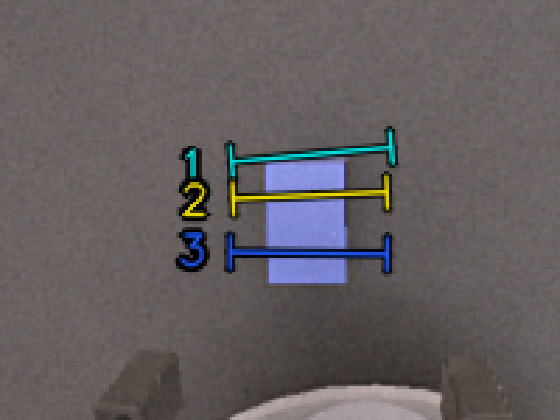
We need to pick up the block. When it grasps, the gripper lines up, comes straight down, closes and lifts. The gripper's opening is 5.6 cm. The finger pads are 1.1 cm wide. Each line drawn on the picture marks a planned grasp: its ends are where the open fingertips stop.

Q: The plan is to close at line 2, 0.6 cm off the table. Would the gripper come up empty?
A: No.
